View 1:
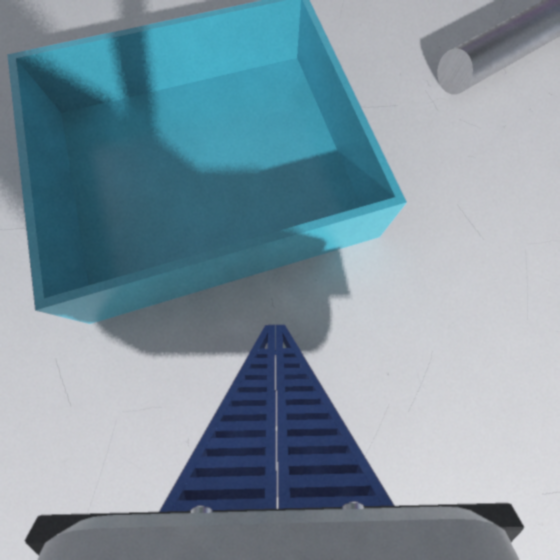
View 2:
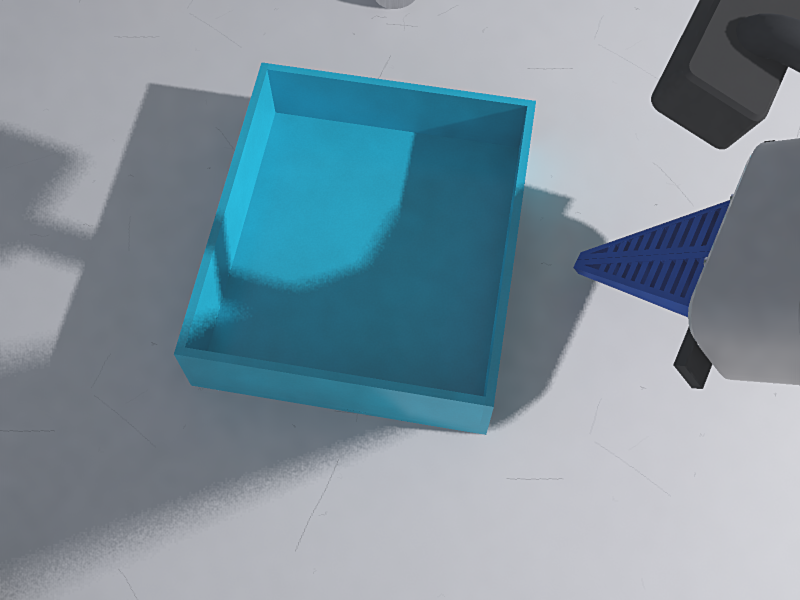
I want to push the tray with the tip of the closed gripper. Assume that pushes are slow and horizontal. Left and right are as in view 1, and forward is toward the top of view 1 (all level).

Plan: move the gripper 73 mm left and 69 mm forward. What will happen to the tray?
It slides, and turns clockwise by about 25° (seen from above).
